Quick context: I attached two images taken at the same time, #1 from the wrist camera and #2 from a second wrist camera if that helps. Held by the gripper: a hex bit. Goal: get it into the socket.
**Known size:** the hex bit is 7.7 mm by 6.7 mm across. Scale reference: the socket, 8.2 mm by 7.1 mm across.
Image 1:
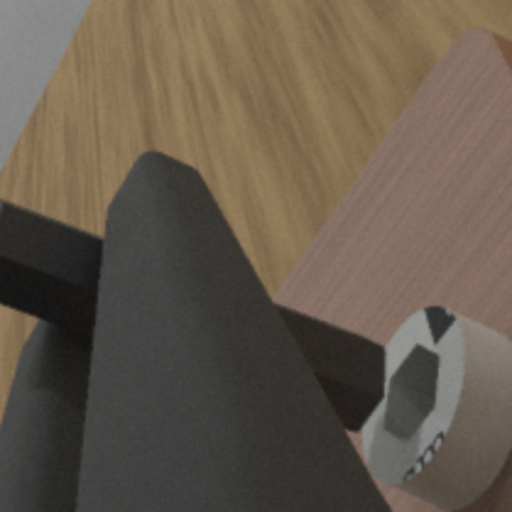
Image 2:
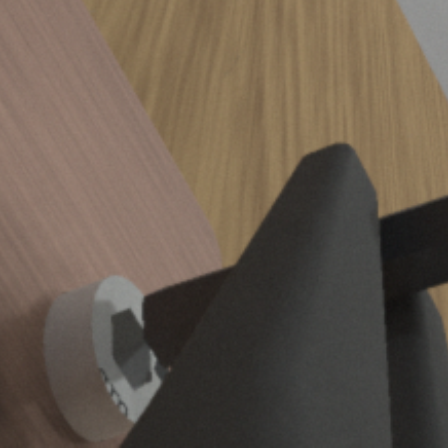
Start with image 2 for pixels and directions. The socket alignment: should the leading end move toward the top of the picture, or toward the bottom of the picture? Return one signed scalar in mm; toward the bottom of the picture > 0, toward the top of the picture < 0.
1
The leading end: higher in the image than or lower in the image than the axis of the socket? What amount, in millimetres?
1 mm higher
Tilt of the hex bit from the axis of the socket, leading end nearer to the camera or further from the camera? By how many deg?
4.4 degrees further
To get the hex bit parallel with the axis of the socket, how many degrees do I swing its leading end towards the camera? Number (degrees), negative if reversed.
4.4
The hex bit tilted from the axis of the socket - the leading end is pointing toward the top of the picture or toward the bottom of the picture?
up
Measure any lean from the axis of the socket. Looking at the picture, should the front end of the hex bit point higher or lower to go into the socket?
lower
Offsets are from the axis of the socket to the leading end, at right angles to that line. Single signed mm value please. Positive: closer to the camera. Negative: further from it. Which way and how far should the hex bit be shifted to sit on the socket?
-1
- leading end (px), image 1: [364, 385]
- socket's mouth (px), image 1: [411, 392]
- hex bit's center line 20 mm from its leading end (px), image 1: [133, 299]
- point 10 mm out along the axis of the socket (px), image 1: [298, 342]
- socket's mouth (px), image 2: [131, 348]
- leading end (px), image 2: [159, 328]
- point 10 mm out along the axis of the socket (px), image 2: [225, 315]
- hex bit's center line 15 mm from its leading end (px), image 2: [301, 284]
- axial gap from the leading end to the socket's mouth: 4 mm
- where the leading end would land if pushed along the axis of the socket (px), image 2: [126, 340]
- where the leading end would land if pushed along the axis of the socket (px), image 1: [404, 403]
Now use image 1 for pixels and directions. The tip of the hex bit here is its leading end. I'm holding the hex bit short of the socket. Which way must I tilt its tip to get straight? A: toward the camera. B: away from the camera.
A
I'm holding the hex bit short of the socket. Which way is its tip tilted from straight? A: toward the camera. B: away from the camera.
B
